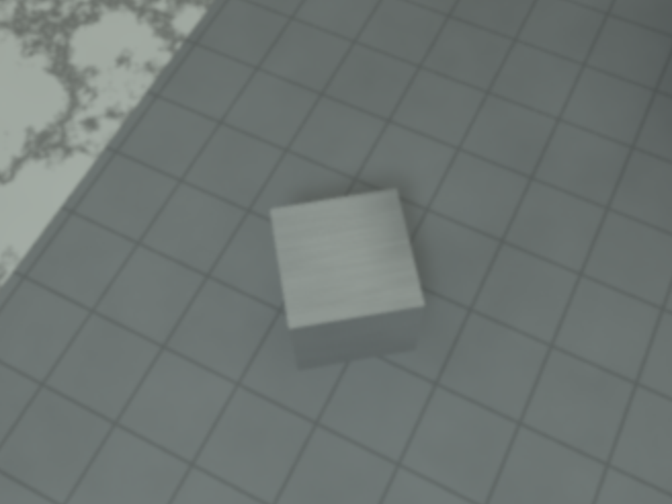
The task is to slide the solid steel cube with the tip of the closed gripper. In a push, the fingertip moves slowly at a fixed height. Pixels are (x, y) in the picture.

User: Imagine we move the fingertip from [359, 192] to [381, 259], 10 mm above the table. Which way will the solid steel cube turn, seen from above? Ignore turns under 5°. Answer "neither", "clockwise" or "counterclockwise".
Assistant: clockwise
